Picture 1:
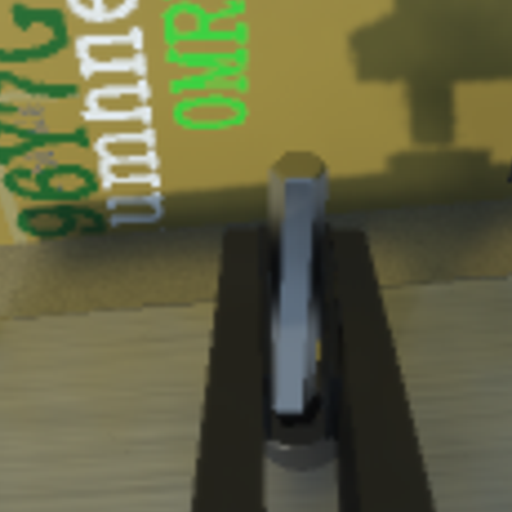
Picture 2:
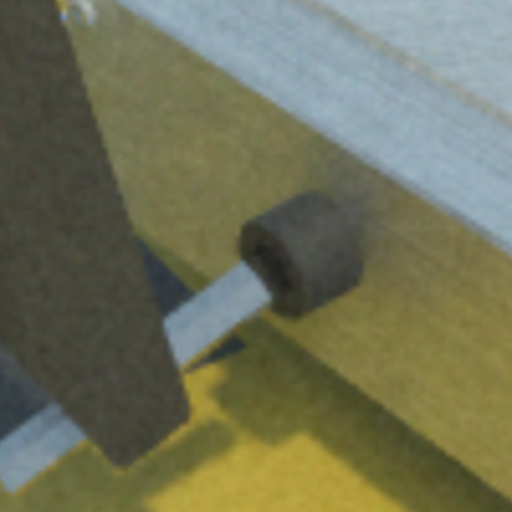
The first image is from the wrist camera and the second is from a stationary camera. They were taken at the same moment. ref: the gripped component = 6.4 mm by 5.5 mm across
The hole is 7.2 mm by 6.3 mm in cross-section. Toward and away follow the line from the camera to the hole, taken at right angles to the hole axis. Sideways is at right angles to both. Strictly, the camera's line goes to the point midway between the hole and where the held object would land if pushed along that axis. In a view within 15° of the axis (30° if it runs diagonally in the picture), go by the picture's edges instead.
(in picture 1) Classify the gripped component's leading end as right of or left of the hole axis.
Left
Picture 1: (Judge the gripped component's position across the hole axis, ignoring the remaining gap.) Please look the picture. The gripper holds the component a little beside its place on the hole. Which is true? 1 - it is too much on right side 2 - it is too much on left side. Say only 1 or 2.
2
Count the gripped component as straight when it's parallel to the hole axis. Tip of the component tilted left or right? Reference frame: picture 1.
Left
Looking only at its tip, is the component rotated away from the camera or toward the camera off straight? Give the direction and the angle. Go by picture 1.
Toward the camera, 17.7°
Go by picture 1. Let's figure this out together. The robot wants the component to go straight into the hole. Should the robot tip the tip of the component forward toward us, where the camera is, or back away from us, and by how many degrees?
Back away from us, 17.7 degrees.
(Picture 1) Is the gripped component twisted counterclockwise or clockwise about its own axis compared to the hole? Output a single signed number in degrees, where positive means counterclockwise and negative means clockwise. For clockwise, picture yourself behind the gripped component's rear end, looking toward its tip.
0.0
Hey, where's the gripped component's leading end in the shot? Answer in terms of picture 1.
(288, 397)
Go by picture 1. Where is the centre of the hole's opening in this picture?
(296, 402)
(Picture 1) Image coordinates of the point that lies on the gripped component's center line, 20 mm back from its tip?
(293, 284)
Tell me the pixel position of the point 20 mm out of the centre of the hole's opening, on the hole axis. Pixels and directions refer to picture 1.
(280, 338)
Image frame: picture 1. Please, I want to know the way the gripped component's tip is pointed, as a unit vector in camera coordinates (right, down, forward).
[0.00, 0.71, 0.70]
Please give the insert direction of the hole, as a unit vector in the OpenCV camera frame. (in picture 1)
[0.14, 0.43, 0.89]
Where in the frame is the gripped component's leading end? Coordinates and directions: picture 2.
(260, 281)
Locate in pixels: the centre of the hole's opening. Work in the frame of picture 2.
(270, 271)
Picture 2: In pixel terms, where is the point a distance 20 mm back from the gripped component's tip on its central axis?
(122, 384)
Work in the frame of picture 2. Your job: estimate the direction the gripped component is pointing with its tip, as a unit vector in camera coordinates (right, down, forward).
[0.80, -0.56, 0.22]
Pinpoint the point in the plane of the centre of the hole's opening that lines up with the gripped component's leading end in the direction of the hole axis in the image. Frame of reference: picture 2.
(275, 273)
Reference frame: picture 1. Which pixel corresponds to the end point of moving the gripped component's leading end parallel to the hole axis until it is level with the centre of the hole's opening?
(290, 404)
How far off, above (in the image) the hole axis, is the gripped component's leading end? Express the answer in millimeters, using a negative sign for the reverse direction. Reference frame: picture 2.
-0.4
